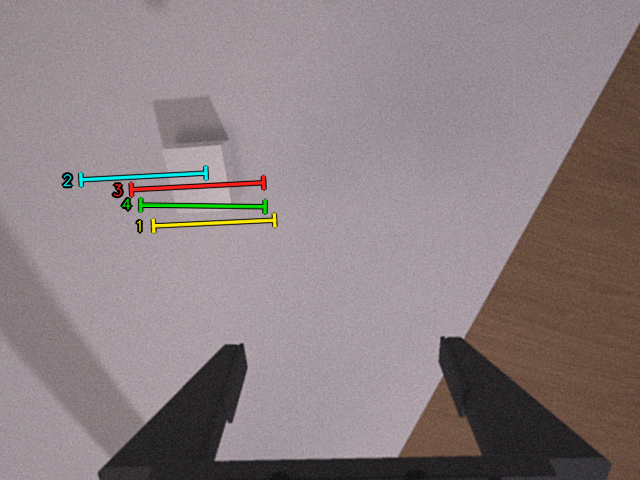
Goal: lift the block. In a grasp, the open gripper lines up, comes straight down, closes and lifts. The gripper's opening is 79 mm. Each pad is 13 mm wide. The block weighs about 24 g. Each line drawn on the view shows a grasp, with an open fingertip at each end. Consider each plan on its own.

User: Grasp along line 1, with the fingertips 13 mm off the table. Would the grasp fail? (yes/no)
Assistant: yes

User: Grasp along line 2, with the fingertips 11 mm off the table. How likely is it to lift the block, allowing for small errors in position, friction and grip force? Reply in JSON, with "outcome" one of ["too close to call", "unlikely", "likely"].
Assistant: {"outcome": "unlikely"}

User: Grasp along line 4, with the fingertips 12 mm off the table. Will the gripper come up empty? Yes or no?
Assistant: No
